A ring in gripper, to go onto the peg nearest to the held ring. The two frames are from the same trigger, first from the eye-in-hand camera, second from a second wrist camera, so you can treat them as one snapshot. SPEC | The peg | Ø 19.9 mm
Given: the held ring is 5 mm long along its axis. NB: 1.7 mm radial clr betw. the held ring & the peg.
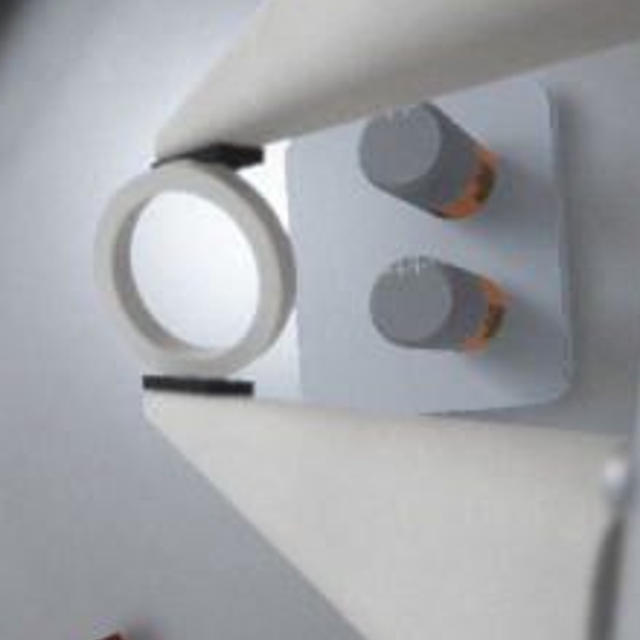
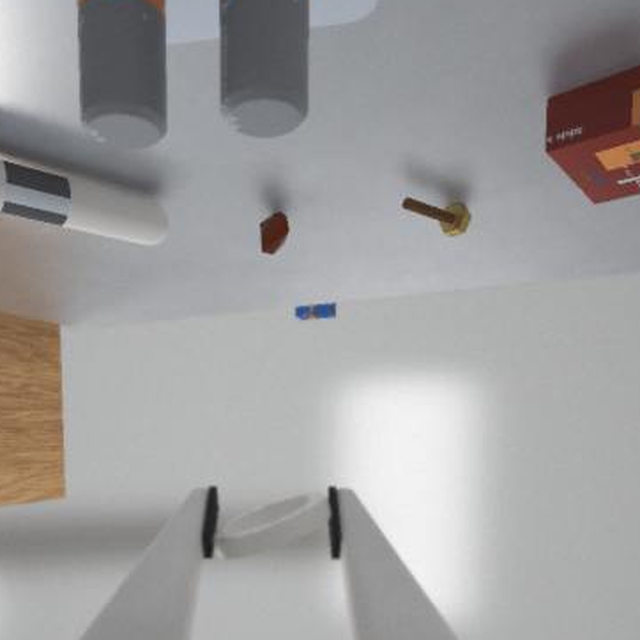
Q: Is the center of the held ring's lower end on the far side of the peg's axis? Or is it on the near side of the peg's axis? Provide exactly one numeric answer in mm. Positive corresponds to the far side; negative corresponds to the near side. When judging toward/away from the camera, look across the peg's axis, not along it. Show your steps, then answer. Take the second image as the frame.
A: The second image: leading end at (267, 514), peg at (264, 119)
The first image: leading end at (200, 268), peg at (412, 302)
Let g be the gap along the axis, d the offset away from the second image's camera, and s the offset to the right in the second image
s ≈ 0.5 mm
In the second image it looks 82.5 mm out along the axis: 0.89 g + 0.45 d = 82.5
In the first image it looks 29.0 mm out along the axis: 0.28 g + 0.95 d - 0.15 s = 29.0
Solving: g = 90.7 mm, d = 3.9 mm
=> 3.9
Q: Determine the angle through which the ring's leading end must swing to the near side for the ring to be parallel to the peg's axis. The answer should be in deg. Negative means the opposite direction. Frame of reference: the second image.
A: -4
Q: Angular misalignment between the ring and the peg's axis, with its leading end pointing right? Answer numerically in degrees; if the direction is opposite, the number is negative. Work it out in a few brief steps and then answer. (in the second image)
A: Leading end at (267, 514)
10 mm back along its center line: (281, 551)
If it were straight, that would be at (267, 554)
The difference has a component of 14.2 px right
At about 4.04 px/mm, that's 14.2 / 4.04 = 3.5 mm
Its rear end leans asin(3.5 / 10) = 20° that way, so its leading end points left
=> -20
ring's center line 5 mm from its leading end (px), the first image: (181, 278)
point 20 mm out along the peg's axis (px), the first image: (383, 296)
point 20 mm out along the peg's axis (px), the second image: (264, 211)
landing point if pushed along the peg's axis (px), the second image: (266, 129)
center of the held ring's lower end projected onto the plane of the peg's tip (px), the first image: (391, 303)
